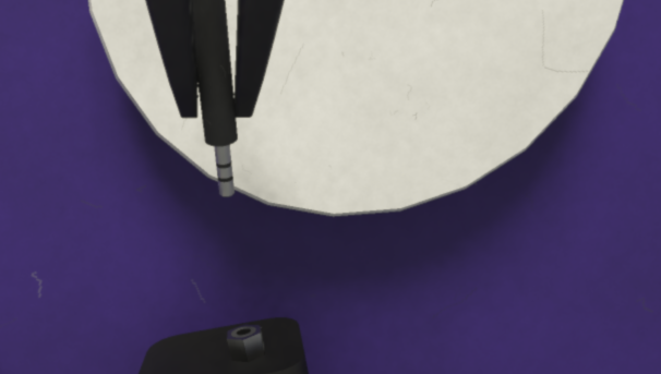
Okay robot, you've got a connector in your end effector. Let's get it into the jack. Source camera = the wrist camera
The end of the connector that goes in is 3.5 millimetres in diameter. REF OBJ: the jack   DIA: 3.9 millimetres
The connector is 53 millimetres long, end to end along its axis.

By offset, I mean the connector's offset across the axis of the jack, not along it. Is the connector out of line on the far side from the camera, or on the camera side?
On the camera side, 8.6 mm.
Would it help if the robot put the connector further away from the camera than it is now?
Yes
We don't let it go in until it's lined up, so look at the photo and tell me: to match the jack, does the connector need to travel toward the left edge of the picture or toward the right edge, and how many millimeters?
Toward the left edge, 3.1 mm
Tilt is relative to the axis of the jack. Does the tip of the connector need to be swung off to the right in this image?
Yes.
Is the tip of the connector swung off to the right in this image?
No.
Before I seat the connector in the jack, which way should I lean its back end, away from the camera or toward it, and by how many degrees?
Away from the camera, by 21 degrees.
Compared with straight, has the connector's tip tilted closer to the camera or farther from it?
Farther from the camera.
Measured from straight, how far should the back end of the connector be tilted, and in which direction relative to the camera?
21°, away from the camera
